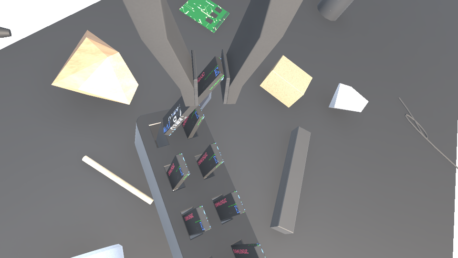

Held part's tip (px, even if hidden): (165,127)
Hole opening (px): (159,134)
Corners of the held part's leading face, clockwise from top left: (163,119), (167,120), (168,135), (164,134)
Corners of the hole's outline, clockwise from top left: (149,125), (160,122), (168,144), (157,147)
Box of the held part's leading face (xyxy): [163, 119, 168, 135]
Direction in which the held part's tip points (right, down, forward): [-0.61, 0.51, 0.60]
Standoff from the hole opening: 10.3 mm
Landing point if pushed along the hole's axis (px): (164,132)
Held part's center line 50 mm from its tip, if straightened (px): (177,91)
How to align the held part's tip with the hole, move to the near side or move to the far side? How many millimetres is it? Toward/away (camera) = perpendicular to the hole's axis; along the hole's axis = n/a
Near side, 3.0 mm
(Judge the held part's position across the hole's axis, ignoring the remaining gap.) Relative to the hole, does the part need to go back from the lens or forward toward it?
Forward toward the lens, 3.0 mm.
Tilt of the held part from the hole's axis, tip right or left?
Left
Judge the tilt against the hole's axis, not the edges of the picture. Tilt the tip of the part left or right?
Right
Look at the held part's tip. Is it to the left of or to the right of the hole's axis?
Right
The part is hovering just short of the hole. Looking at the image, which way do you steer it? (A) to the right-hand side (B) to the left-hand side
B
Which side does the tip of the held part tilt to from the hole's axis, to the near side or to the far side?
Near side
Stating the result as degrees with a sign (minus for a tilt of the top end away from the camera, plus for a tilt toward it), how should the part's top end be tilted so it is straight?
+14°
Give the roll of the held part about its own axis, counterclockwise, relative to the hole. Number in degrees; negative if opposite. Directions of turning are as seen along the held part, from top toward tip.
-17
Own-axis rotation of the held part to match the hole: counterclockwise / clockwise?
Counterclockwise
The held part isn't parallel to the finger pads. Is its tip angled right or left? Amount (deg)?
Left, 34 degrees
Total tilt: 21 degrees
